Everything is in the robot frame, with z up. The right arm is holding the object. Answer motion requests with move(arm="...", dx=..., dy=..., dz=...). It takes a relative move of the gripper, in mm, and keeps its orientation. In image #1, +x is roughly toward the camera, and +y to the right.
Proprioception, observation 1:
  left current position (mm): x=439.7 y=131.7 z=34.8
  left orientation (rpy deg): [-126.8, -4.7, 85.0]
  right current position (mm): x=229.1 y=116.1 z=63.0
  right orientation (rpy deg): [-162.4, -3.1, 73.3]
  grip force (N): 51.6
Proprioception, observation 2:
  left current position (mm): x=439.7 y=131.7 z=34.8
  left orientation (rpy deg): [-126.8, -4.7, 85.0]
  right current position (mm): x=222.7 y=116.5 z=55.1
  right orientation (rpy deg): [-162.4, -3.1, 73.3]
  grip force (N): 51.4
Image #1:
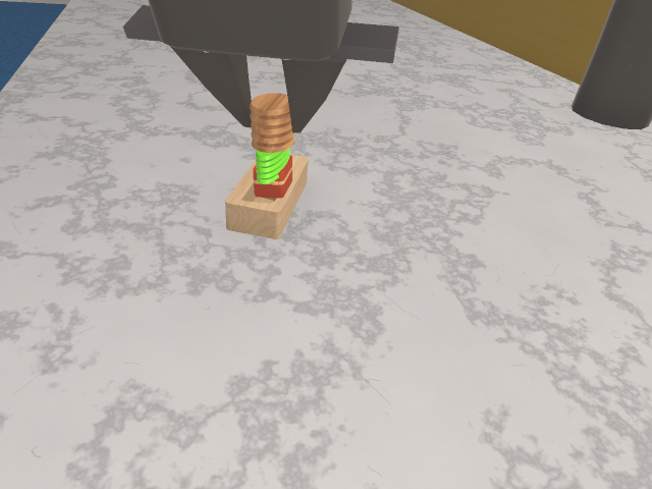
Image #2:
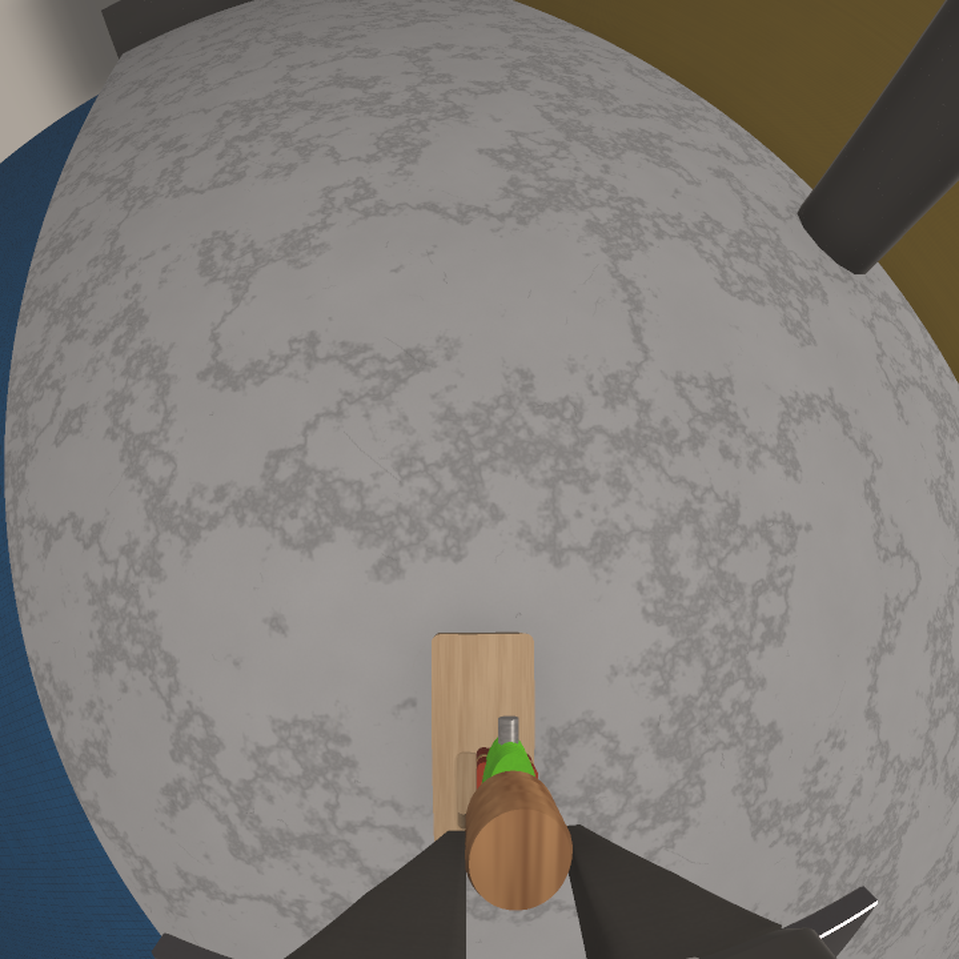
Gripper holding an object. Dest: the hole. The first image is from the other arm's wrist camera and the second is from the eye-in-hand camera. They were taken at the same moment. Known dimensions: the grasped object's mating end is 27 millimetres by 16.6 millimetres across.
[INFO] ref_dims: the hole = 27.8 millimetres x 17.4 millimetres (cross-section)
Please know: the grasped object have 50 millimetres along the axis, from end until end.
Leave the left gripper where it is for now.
move(arm="left", dx=0.0, dy=0.0, dz=0.0)
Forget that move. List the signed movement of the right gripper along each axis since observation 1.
x=-6.4 y=0.4 z=-7.9
